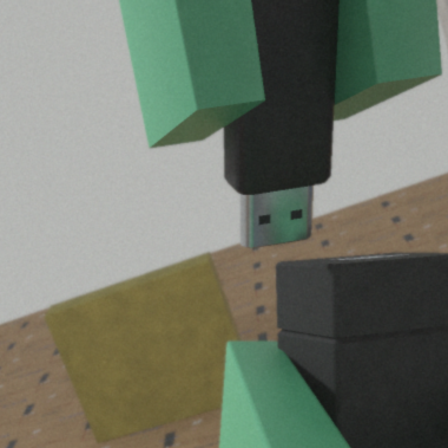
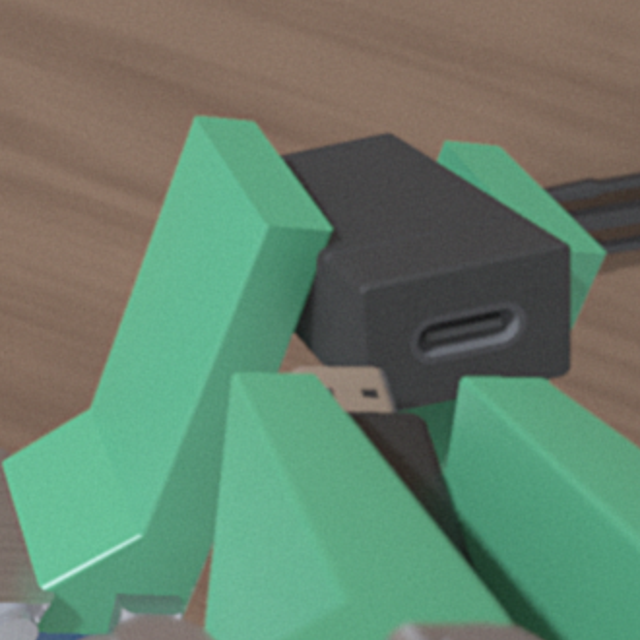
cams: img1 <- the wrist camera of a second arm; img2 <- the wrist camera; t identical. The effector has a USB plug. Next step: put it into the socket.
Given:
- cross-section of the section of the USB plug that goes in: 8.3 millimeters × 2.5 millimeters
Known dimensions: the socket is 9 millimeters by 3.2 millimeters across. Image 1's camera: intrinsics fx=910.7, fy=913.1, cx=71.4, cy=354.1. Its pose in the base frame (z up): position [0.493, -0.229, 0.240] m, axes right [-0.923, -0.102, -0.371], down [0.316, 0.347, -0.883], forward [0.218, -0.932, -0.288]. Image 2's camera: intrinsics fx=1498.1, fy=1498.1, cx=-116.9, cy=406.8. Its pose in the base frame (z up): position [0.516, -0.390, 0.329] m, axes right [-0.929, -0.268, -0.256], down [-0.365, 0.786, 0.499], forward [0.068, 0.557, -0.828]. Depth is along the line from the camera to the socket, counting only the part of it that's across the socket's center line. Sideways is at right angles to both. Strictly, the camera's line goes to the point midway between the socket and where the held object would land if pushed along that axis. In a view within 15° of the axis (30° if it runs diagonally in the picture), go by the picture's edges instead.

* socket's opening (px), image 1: (369, 257)
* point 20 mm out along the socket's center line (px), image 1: (367, 82)
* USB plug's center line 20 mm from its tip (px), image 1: (278, 59)
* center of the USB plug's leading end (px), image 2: (336, 375)

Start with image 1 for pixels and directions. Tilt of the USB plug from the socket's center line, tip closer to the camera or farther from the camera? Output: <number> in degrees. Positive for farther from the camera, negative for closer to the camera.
21
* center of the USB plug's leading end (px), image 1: (276, 240)

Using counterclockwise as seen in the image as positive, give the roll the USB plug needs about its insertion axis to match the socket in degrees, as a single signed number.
11
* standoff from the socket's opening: 3 mm
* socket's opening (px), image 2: (468, 332)
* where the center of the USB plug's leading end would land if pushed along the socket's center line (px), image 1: (276, 265)

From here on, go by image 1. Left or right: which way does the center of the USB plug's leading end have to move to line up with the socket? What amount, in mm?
right, 10 mm

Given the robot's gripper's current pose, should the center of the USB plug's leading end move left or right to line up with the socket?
right
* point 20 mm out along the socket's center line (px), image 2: (586, 431)
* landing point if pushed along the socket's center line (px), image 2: (324, 363)

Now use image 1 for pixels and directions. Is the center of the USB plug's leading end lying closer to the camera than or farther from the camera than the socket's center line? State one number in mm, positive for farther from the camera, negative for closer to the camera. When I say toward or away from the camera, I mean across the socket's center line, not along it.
-7

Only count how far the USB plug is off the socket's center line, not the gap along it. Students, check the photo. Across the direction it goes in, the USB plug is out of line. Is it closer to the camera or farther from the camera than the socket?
Closer
